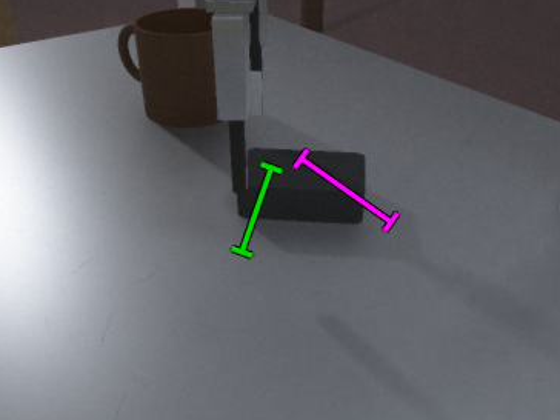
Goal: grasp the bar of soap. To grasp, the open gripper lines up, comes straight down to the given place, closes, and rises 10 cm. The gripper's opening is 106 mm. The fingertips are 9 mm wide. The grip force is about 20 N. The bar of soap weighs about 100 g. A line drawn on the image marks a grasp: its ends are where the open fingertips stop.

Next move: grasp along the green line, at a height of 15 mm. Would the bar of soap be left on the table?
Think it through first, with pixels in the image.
Open fingertips: (241, 251) and (271, 167)
Way in: a finger hits the bar of soap at (277, 155).
Answer: Yes.
